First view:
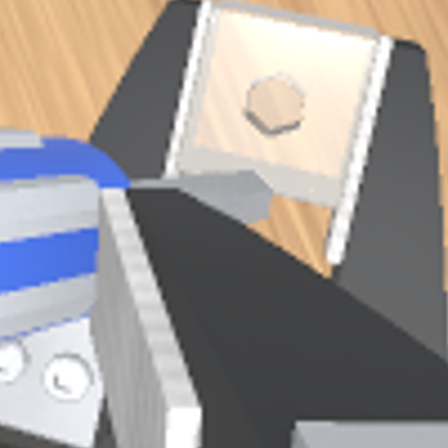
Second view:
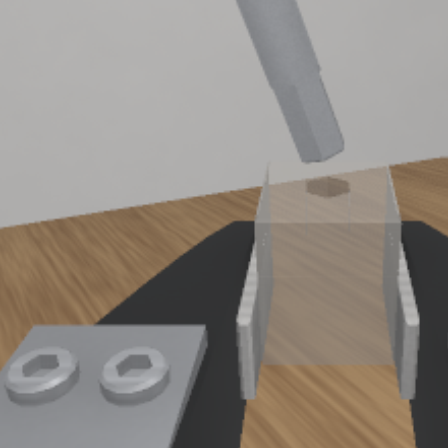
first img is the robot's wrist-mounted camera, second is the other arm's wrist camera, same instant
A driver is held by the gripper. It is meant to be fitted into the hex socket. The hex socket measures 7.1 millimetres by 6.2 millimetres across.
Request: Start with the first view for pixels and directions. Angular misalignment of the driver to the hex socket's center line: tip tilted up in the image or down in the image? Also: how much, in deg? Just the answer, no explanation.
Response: down, 5°

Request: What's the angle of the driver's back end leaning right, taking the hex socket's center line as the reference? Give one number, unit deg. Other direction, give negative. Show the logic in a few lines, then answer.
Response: Tip at (248, 197)
30 mm back along its center line: (119, 218)
If it were straight, that would be at (227, 257)
The difference has a component of 110.7 px left
At about 11.53 px/mm, that's 110.7 / 11.53 = 9.6 mm
Its back end leans asin(9.6 / 30) = 19° that way, so its tip points right
Answer: -19

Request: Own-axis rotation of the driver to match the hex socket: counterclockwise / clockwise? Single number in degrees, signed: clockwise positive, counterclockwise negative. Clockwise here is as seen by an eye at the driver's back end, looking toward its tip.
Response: +1

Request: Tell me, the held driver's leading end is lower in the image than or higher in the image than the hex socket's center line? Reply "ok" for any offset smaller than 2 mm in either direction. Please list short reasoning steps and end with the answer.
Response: Tip at (248, 197), hex socket at (274, 107)
Gap along the axis ≈ 9.0 mm
Pushed straight in, it lands at (252, 184)
Its miss has a component of 77.7 px down in the image
Scale that way ≈ 8.71 px/mm
Offset = 77.7 / 8.71 = 8.9 mm
Answer: lower

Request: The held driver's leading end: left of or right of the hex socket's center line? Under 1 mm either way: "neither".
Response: left

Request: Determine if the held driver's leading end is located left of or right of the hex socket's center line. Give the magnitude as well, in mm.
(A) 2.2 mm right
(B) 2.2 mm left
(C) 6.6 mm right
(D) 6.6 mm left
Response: B
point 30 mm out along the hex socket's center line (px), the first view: (261, 142)
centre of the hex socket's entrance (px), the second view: (327, 186)
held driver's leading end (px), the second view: (324, 153)
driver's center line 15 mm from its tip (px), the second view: (280, 37)
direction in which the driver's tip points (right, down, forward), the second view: [0.33, 0.87, 0.37]
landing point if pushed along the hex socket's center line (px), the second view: (324, 217)
